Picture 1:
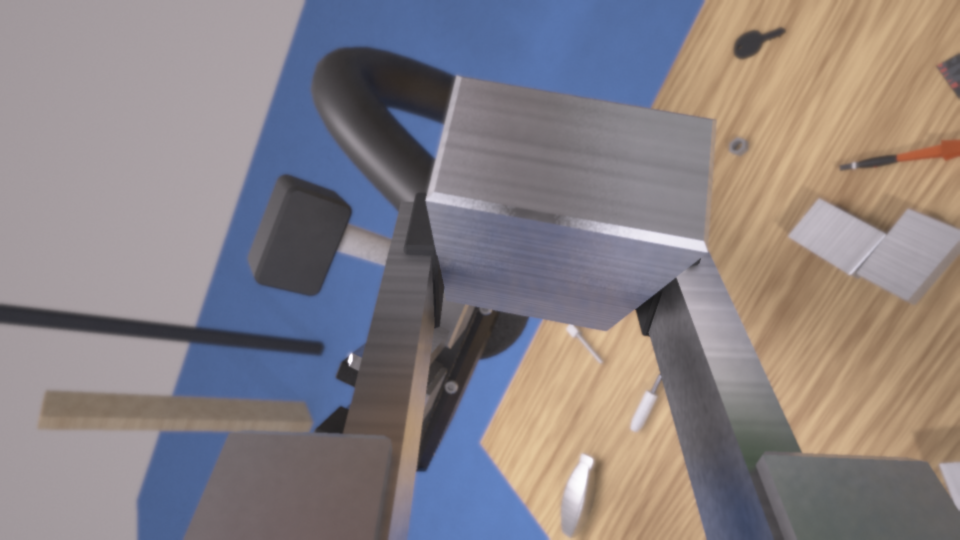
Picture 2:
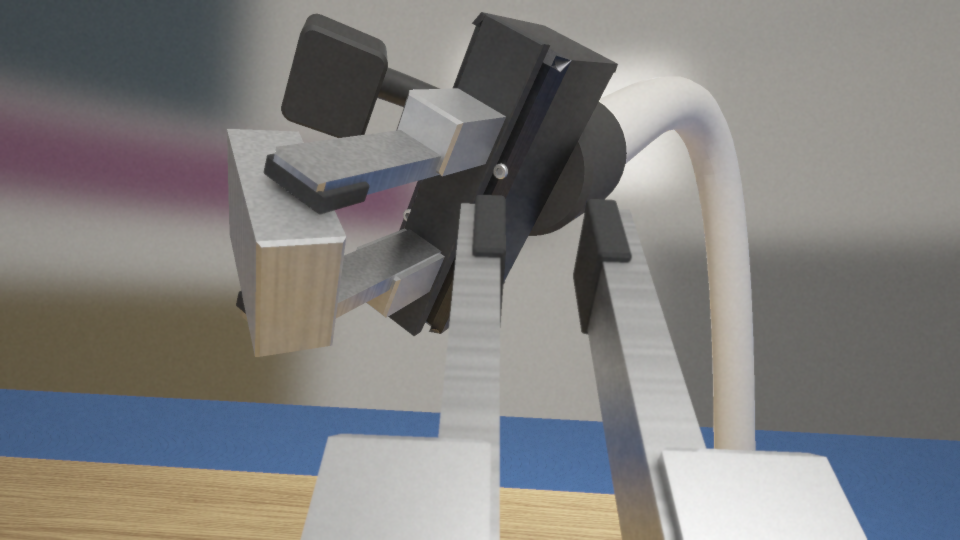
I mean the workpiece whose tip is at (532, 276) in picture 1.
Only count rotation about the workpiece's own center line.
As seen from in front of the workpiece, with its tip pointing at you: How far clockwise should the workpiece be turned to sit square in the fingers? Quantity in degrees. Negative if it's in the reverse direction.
8.9
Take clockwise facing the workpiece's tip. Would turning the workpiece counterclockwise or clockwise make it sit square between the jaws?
Clockwise
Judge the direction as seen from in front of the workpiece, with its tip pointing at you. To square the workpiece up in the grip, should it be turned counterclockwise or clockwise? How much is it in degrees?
8.9° clockwise
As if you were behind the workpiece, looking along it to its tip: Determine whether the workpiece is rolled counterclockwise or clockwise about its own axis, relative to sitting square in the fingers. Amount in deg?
8.9° clockwise
